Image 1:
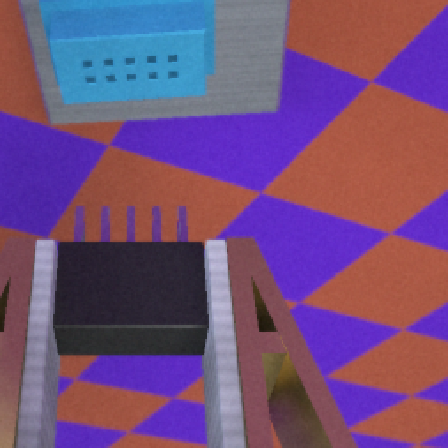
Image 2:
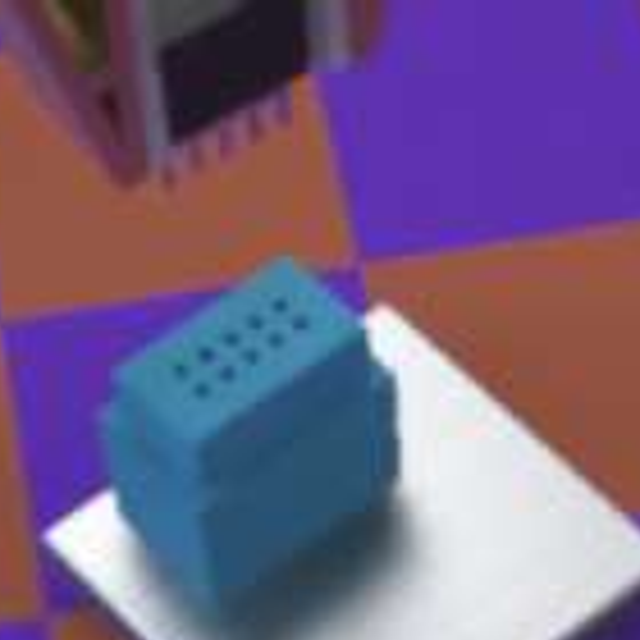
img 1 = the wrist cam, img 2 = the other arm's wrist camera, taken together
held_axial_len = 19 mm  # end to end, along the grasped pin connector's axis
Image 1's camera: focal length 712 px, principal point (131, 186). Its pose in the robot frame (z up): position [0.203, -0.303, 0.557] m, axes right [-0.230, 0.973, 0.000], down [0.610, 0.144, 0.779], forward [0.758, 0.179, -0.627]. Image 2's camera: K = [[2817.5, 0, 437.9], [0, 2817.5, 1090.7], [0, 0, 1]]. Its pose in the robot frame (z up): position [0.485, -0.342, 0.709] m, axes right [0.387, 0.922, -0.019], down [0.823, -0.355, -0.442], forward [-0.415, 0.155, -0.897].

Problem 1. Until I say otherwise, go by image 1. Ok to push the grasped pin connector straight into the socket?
Not yet. Roll the grasped pin connector 4.9 deg counterclockwise, as seen from its rear end. Then slide it straight in.
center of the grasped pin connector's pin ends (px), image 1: (131, 216)
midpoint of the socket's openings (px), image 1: (131, 70)
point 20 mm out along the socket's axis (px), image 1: (131, 161)
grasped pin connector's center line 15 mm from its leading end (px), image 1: (131, 311)
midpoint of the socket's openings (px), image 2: (242, 347)
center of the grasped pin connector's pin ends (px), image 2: (217, 143)
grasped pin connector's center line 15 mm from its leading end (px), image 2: (203, 26)
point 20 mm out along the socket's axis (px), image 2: (226, 216)
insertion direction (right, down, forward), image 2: [0.02, 0.44, 0.90]
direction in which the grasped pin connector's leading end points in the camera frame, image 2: [0.02, 0.44, 0.90]
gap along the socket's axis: 30.2 mm
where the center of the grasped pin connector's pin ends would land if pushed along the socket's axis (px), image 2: (242, 347)
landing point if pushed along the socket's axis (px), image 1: (131, 70)
